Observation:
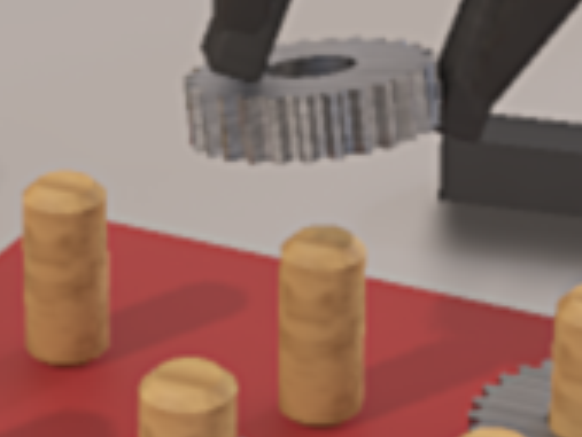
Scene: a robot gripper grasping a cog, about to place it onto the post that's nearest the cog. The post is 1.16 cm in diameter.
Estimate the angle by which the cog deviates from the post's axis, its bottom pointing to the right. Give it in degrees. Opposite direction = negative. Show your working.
Bottom at (316, 129)
10 mm back along its center line: (309, 55)
If it were straight, that would be at (317, 59)
The difference has a component of 8.5 px to the left
At about 7.69 px/mm, that's 8.5 / 7.69 = 1.1 mm
Its upper end leans asin(1.1 / 10) = 6° that way, so its bottom points to the right
So: 6
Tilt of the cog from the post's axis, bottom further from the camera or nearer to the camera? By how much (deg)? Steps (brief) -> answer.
Bottom at (316, 129)
10 mm back along its center line: (309, 55)
If it were straight, that would be at (317, 59)
The difference has a component of 5.2 px further from the camera
At about 3.01 px/mm, that's 5.2 / 3.01 = 1.7 mm
Its upper end leans asin(1.7 / 10) = 10° that way, so its bottom points nearer to the camera
So: 10° nearer
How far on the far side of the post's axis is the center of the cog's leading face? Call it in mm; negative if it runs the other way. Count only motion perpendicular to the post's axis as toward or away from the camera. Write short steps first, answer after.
Bottom at (316, 129), post at (323, 238)
Gap along the axis ≈ 16.7 mm
Pushed straight on, it lands at (314, 242)
Its miss has a component of 3.8 px nearer to the camera
Scale that way ≈ 3.43 px/mm
Offset = 3.8 / 3.43 = 1.1 mm
So: -1.1
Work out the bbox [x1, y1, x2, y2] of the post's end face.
[292, 224, 353, 252]
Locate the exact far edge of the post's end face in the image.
(323, 224)
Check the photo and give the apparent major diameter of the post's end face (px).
61
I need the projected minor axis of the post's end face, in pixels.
28
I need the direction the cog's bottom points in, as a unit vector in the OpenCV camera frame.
[0.07, 0.97, 0.21]
